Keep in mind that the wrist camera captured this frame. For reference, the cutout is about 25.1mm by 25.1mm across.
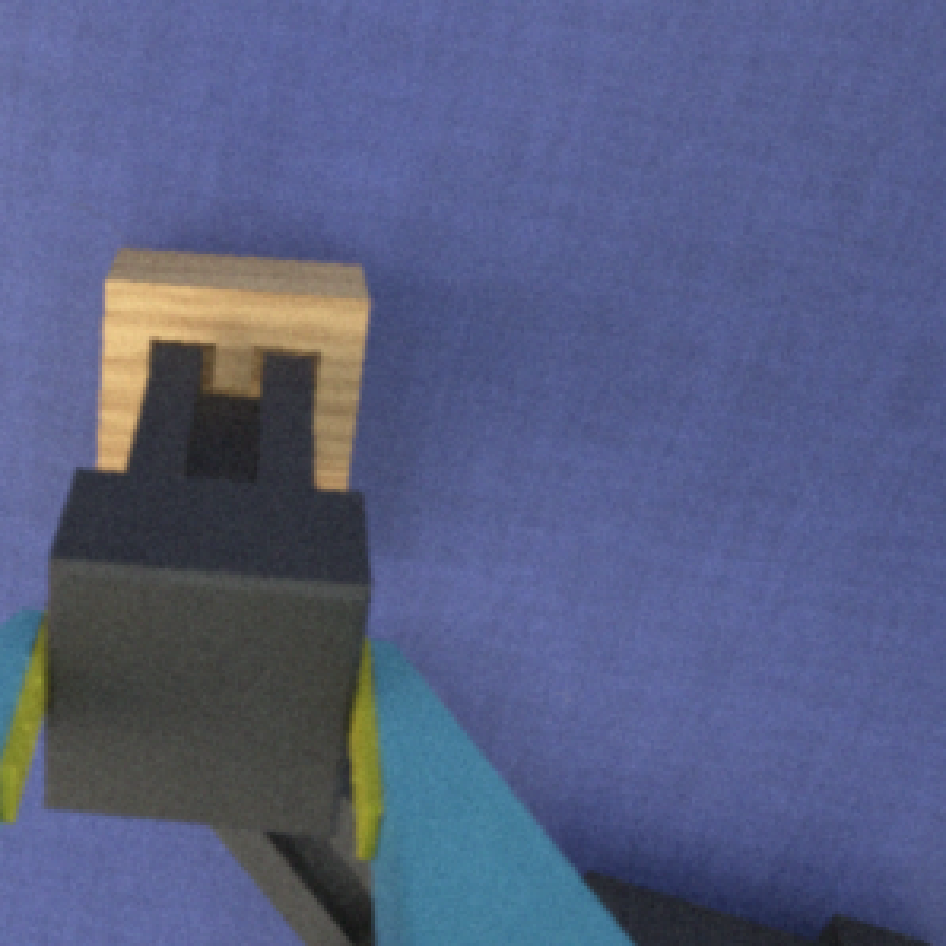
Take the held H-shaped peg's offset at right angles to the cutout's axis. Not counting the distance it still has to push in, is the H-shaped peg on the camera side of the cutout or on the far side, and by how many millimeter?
On the camera side, 3.2 mm.
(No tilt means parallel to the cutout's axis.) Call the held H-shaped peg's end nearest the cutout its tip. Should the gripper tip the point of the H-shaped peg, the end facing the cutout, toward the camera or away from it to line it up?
Away from it
